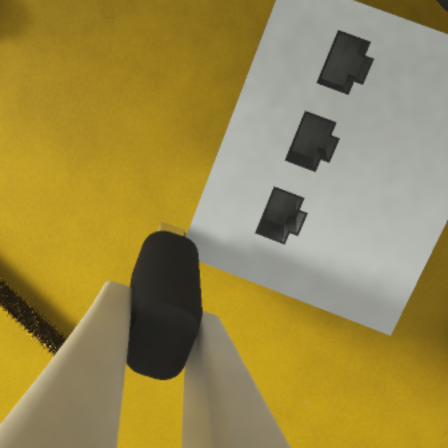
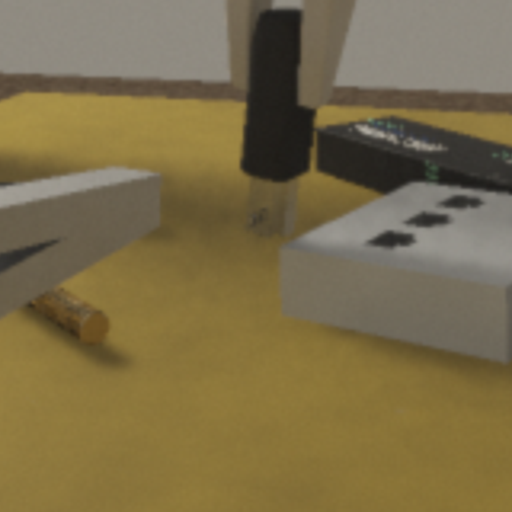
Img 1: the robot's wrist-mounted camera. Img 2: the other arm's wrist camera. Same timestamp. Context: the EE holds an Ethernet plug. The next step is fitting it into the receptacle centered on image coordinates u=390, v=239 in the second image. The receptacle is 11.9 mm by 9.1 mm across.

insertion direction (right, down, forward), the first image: [0.16, -0.26, 0.95]
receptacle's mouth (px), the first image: [279, 215]
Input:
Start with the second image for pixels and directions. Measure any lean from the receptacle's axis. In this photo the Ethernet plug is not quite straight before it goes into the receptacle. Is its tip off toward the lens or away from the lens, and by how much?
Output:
Away from the lens, 4.2°
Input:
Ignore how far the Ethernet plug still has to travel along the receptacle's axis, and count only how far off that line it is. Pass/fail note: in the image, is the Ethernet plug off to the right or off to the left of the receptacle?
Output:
Off to the left
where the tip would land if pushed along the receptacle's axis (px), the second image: [269, 242]
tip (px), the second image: [269, 229]
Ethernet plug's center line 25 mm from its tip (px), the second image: [279, 131]
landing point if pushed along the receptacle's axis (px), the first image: [167, 241]
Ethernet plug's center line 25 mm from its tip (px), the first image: [163, 283]
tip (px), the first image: [165, 245]
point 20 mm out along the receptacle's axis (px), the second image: [388, 158]
